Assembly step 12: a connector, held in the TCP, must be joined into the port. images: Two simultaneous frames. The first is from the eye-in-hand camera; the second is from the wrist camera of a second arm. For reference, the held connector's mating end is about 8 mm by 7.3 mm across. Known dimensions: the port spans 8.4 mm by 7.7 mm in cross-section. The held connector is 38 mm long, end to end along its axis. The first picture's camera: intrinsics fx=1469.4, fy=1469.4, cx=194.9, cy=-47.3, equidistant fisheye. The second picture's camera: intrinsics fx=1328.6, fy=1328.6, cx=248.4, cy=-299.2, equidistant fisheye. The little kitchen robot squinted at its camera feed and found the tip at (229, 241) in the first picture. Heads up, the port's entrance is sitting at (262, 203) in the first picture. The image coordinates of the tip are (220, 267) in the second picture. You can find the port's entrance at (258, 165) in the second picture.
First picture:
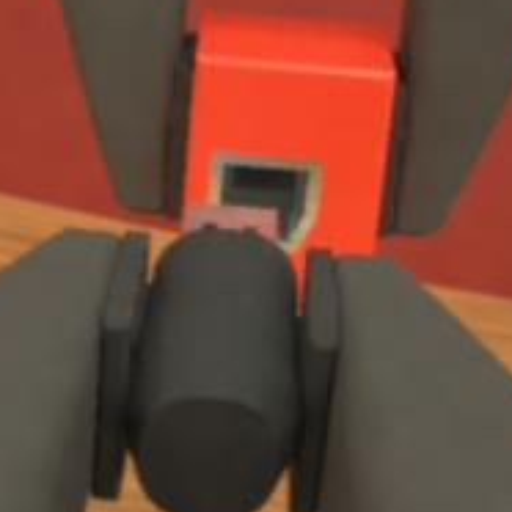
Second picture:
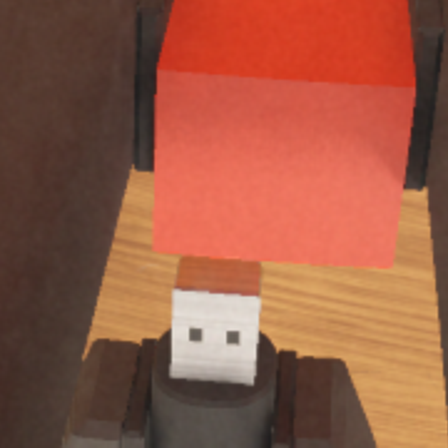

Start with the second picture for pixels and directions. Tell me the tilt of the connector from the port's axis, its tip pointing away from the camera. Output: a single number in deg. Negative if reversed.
0.0
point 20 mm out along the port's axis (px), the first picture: (259, 289)
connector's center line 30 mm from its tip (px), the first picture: (213, 403)
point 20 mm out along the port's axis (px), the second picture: (247, 328)
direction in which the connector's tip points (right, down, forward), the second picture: [0.05, -0.97, -0.25]
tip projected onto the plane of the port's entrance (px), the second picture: (225, 166)
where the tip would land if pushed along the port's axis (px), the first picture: (233, 194)
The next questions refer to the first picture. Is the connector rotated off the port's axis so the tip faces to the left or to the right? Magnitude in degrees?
0.0°
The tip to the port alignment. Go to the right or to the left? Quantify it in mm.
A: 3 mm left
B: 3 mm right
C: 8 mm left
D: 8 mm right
B
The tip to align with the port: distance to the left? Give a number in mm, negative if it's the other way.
-3
